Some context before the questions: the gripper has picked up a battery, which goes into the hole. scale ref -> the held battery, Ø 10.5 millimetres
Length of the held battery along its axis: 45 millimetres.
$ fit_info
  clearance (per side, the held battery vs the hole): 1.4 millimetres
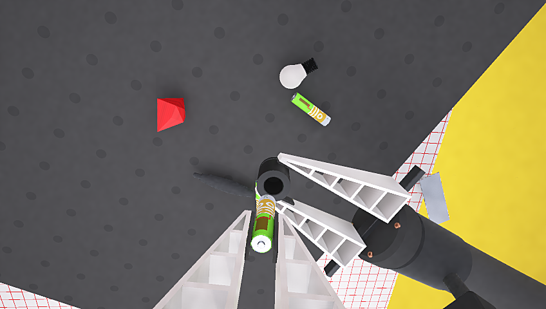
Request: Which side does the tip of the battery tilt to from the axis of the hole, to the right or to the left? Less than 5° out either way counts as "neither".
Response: neither
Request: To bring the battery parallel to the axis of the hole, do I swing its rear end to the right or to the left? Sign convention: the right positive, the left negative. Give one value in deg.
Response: 1.7
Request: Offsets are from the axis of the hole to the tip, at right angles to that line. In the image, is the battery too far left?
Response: Yes
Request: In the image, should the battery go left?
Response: No
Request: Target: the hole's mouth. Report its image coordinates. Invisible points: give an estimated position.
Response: [273, 186]
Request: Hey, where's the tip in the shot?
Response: [267, 202]
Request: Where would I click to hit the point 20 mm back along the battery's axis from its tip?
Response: [264, 218]
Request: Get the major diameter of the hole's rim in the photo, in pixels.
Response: 19
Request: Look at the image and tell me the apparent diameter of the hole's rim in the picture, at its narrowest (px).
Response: 18
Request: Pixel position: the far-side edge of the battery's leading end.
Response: [266, 209]
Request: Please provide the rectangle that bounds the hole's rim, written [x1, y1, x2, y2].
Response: [263, 177, 283, 195]
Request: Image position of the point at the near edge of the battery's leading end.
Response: [267, 194]
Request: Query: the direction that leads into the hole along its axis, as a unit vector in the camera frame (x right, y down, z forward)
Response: [0.02, -0.31, 0.95]
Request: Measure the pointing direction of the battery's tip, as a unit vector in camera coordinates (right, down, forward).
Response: [0.05, -0.30, 0.95]
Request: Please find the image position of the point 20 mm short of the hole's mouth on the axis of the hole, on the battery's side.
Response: [272, 199]
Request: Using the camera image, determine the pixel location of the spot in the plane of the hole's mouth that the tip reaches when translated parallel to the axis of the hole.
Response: [268, 187]
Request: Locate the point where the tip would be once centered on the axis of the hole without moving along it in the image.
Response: [272, 200]
